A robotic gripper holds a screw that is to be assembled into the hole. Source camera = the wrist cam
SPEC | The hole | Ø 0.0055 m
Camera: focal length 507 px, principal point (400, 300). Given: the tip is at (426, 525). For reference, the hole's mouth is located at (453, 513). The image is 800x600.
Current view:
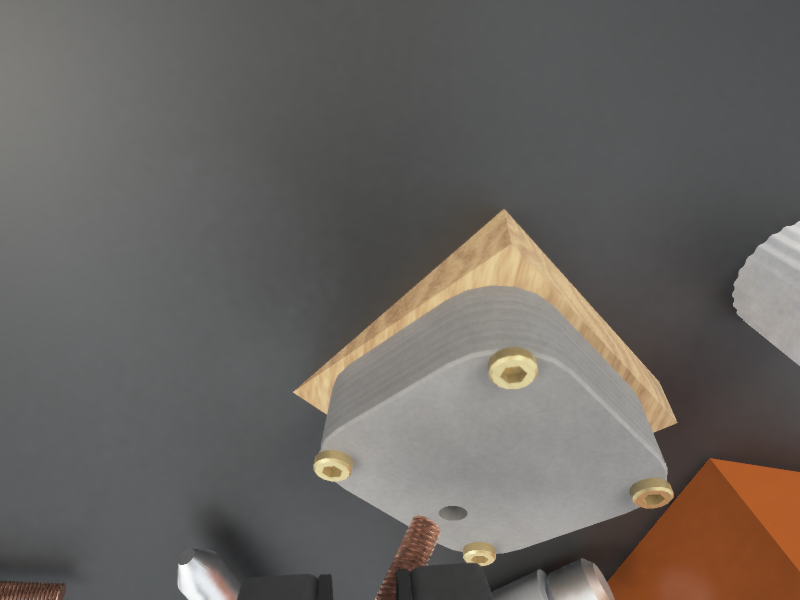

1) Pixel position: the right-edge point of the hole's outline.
(467, 513)
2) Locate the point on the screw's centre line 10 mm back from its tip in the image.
(399, 586)
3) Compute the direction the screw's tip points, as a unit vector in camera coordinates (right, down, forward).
[0.43, -0.56, 0.71]
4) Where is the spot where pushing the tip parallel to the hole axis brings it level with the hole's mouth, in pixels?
(427, 468)
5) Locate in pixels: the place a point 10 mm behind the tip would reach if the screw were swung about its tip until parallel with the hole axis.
(426, 593)
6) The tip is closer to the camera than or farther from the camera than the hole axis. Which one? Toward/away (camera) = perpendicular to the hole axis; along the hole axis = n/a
Closer
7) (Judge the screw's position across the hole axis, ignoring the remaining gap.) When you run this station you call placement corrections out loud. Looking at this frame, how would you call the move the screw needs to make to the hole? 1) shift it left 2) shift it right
2
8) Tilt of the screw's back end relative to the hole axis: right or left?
Left
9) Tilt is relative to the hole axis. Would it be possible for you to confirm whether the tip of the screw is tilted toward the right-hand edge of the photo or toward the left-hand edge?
It is tilted toward the right-hand edge.
